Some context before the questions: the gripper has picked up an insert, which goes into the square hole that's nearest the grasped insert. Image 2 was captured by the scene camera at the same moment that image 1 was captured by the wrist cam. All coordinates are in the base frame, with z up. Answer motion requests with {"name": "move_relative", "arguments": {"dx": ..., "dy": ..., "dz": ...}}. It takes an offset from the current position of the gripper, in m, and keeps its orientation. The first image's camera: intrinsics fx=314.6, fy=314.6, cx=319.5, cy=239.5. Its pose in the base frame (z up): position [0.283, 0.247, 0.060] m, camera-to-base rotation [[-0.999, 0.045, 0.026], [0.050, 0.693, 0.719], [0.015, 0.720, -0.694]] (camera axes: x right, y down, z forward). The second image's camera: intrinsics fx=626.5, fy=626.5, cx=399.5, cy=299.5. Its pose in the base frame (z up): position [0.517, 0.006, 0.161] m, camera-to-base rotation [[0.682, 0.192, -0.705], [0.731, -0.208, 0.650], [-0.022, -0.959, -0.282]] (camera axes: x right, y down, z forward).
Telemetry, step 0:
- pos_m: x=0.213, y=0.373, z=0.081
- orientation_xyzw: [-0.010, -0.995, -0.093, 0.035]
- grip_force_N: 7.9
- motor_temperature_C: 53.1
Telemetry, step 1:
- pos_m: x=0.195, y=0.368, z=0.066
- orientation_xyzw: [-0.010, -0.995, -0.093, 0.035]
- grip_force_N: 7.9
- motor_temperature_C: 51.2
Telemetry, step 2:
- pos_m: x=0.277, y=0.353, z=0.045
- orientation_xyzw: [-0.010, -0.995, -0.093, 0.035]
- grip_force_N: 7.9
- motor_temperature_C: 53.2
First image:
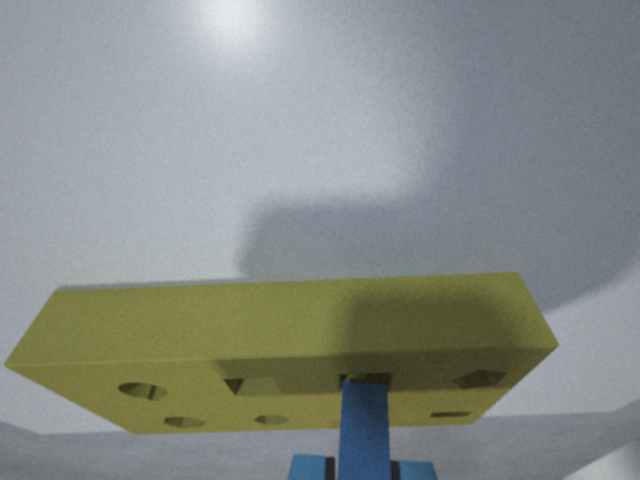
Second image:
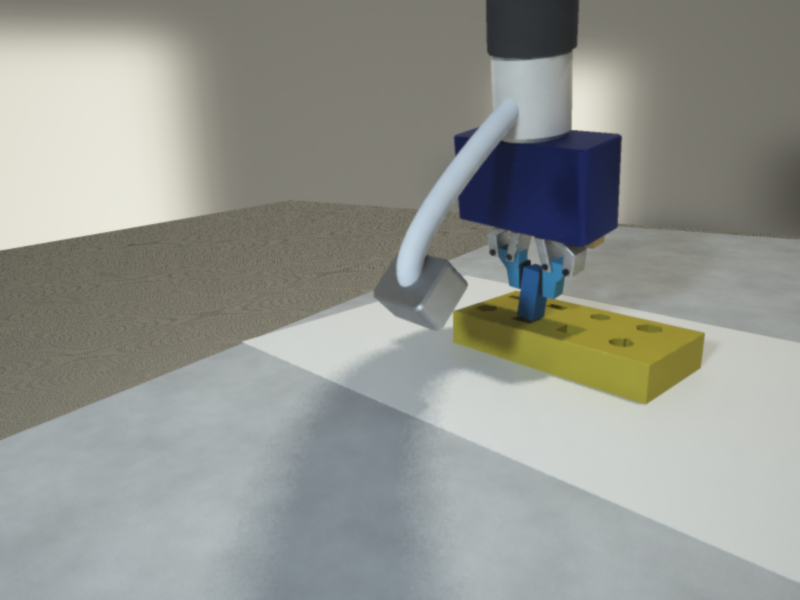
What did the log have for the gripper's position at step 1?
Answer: x=0.195, y=0.368, z=0.066
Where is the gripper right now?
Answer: x=0.277, y=0.353, z=0.045
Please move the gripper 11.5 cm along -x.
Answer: {"name": "move_relative", "arguments": {"dx": -0.115, "dy": 0.000, "dz": 0.000}}
